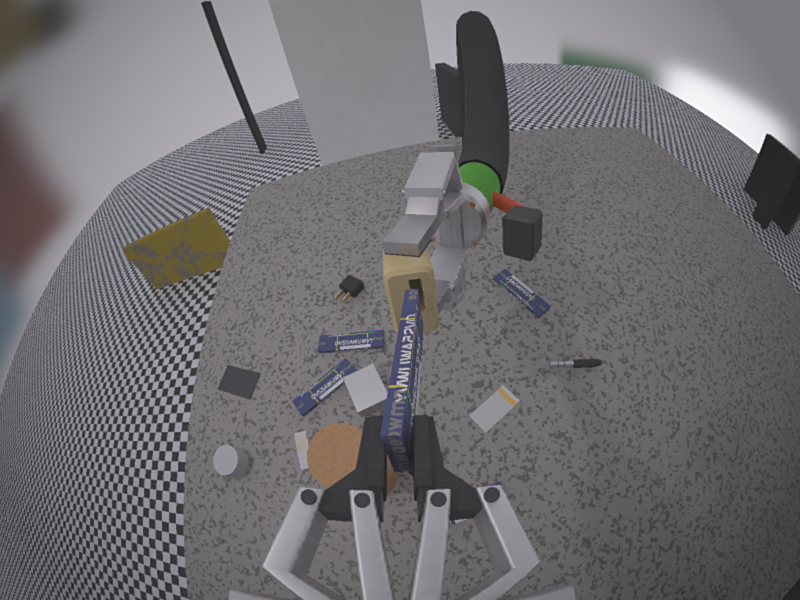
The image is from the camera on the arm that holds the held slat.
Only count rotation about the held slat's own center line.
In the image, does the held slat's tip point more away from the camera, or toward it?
away

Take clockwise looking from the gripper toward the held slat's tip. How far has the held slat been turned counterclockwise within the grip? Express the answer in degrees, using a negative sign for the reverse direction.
9.0

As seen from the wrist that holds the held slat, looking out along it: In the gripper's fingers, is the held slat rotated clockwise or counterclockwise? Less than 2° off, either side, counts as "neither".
counterclockwise

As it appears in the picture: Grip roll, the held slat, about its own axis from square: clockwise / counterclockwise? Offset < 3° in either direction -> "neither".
counterclockwise

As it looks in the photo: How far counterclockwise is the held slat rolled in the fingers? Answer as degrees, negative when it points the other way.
9.0
